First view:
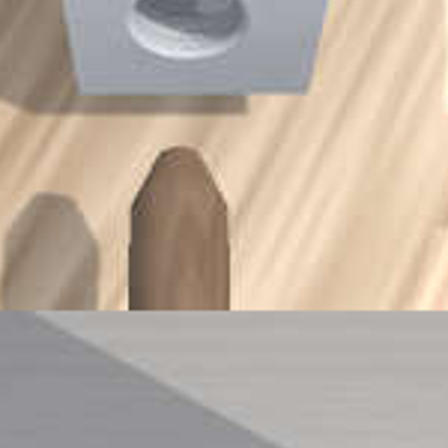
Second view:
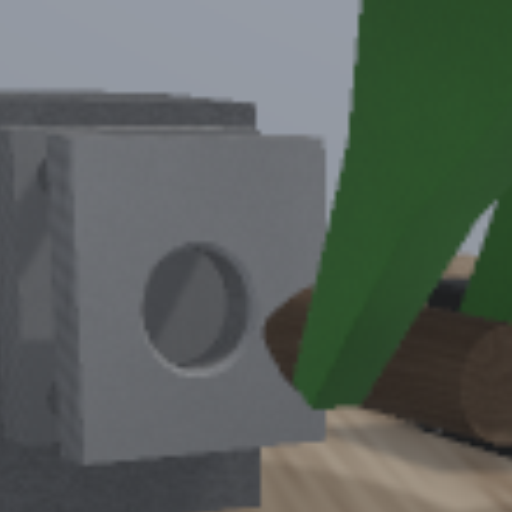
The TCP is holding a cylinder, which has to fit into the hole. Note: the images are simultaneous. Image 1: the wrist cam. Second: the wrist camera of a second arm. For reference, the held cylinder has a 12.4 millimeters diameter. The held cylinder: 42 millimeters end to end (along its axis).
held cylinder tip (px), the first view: (179, 157)
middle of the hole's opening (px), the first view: (187, 22)
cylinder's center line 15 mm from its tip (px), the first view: (179, 266)
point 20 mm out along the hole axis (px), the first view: (188, 156)
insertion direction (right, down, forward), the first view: [0.00, -0.96, 0.29]
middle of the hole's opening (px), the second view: (200, 310)
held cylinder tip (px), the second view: (283, 332)
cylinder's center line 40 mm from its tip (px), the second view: (496, 382)
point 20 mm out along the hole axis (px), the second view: (291, 331)
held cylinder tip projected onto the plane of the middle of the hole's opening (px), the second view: (191, 310)
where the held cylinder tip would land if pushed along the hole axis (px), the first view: (179, 22)

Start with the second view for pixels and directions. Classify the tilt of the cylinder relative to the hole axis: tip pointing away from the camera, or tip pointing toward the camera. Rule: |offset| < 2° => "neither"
neither

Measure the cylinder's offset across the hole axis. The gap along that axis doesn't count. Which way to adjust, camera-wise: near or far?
Far.

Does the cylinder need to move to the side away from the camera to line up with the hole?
Yes

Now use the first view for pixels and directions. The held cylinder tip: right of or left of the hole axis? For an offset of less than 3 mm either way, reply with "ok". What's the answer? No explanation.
ok

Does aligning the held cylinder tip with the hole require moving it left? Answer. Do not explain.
no
